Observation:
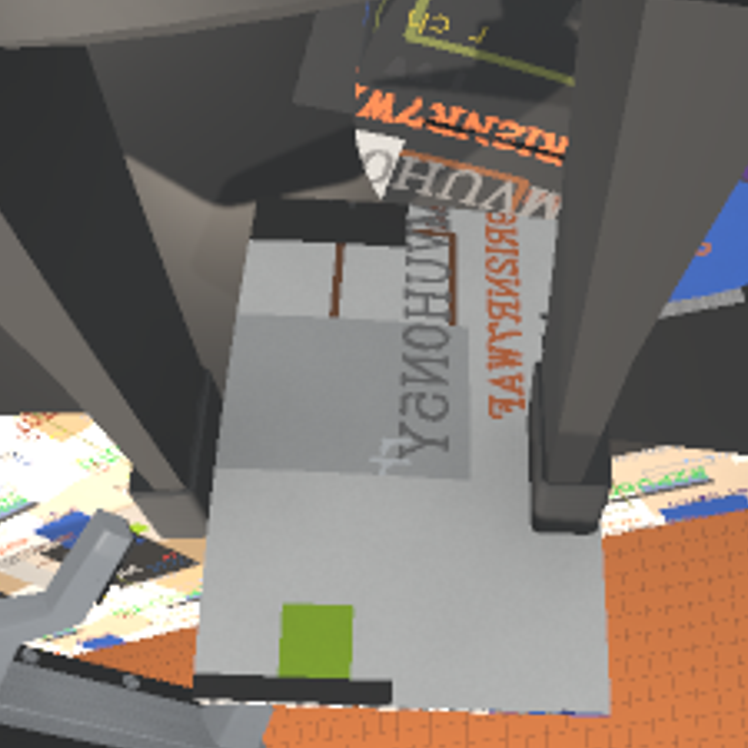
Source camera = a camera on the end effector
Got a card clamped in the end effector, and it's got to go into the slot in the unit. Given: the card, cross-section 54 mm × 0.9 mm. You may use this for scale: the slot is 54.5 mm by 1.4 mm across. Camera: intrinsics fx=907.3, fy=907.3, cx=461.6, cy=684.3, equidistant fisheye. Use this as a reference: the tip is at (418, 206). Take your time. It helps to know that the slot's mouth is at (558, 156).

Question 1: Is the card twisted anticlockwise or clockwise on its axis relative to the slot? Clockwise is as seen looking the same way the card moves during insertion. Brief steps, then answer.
Across its tip, its midline runs from (265, 197) to (567, 223)
Matched to the slot, that would run from (267, 178) to (559, 240)
So it's rolled about 10° anticlockwise
=> anticlockwise
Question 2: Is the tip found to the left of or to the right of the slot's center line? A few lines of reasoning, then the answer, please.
Tip at (418, 206), slot at (558, 156)
Gap along the axis ≈ 27.0 mm
Pushed straight in, it lands at (422, 110)
Its miss has a component of 134.2 px to the left
Scale that way ≈ 5.29 px/mm
Offset = 134.2 / 5.29 = 25.4 mm
=> left
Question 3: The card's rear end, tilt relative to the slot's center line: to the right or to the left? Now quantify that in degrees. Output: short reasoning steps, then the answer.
Tip at (418, 206)
50 mm back along its center line: (410, 458)
If it were straight, that would be at (410, 458)
The difference has a component of 0.0 px to the right
At about 7.12 px/mm, that's 0.0 / 7.12 = 0.0 mm
Its rear end leans asin(0.0 / 50) = 0° that way
=> 0 degrees
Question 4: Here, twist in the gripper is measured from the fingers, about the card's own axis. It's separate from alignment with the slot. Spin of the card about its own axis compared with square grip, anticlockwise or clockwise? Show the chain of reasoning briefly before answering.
Across its tip, its midline runs from (265, 197) to (567, 223)
Square in the fingers, that would run from (267, 212) to (571, 208)
So it's rolled about 8° clockwise
=> clockwise
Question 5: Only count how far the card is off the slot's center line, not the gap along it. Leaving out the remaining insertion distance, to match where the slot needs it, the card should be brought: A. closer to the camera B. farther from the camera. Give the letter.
B
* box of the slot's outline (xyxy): [427, 120, 677, 195]
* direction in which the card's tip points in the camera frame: [0.00, -0.97, 0.26]
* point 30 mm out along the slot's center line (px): (568, 265)
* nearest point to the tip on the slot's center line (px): (567, 253)
